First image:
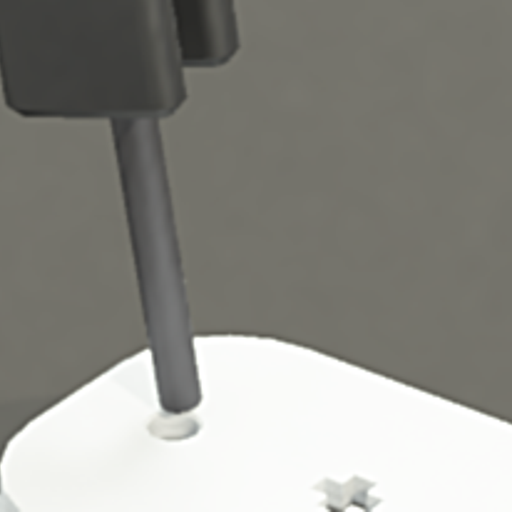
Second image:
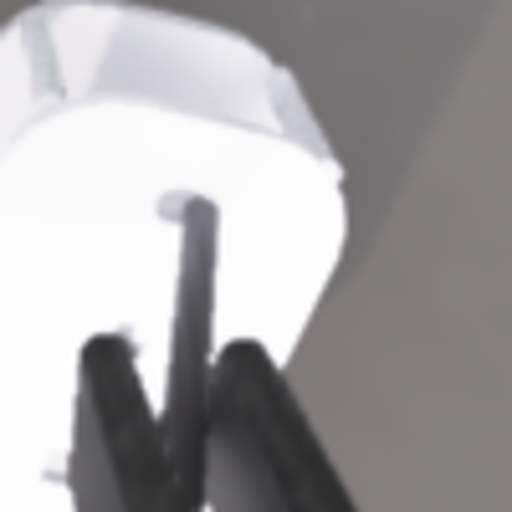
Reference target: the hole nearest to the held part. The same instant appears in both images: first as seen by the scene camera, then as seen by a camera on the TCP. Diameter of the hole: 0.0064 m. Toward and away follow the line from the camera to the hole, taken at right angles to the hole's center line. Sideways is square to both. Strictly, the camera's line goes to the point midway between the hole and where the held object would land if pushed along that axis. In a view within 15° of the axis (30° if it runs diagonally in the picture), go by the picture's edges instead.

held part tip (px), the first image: (180, 398)
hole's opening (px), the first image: (173, 424)
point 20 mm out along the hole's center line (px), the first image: (176, 275)
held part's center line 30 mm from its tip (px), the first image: (147, 201)
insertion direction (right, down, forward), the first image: [-0.03, 0.95, 0.31]
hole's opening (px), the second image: (178, 207)
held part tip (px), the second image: (202, 213)
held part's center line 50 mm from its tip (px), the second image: (184, 420)
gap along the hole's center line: 0.19 cm
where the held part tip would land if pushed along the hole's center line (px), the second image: (199, 205)
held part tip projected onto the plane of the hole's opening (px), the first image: (180, 412)
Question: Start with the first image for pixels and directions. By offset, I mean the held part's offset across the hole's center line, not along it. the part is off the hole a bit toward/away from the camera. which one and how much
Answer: away, 2.9 mm
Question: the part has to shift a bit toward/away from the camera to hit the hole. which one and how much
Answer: toward, 2.9 mm
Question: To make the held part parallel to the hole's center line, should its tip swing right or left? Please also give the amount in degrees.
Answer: left, 8.4°
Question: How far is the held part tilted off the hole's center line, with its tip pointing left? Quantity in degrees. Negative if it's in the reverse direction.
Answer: -8.4
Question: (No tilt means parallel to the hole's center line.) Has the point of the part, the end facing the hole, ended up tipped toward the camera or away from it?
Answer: Away from it
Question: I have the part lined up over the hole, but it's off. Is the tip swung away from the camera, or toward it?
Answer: Away from the camera.
